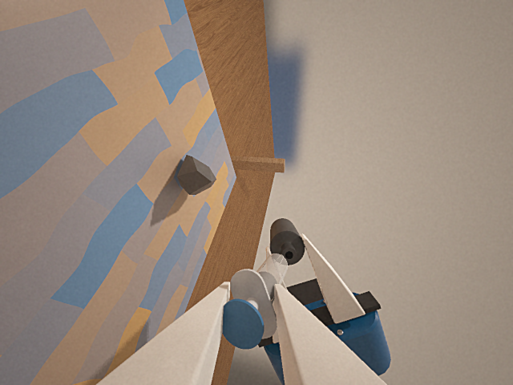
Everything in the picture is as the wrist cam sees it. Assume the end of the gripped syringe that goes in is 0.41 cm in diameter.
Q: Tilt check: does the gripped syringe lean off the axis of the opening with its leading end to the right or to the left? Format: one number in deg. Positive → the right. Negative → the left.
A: +15
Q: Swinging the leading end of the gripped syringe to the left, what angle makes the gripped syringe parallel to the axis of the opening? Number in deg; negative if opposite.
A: +15
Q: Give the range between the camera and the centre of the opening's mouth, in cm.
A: 17.2 cm
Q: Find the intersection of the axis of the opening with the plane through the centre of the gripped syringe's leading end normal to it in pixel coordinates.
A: (289, 256)
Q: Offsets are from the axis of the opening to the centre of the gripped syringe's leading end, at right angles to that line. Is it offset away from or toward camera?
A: Toward
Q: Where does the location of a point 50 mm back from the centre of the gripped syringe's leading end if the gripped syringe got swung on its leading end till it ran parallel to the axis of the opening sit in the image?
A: (286, 288)
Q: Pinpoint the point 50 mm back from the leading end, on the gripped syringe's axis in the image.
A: (263, 286)
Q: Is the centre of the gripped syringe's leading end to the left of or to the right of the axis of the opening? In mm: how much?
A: left, 6 mm
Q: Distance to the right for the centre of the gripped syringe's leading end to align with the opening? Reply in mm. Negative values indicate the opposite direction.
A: +6
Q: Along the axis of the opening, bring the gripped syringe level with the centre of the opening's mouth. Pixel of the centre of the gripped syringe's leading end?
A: (281, 254)
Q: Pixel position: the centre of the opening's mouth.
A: (289, 255)
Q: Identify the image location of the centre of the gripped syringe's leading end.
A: (281, 256)
